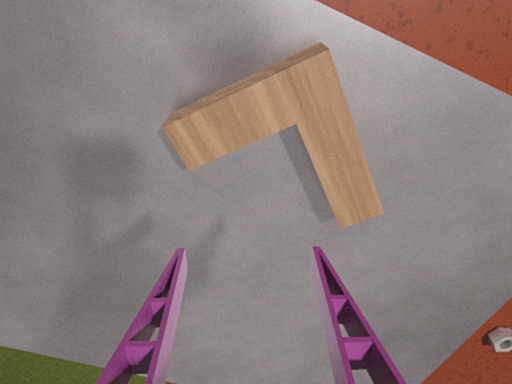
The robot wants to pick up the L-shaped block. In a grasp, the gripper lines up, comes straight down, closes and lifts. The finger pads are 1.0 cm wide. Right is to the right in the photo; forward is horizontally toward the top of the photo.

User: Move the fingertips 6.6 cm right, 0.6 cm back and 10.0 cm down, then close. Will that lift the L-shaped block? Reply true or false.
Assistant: false
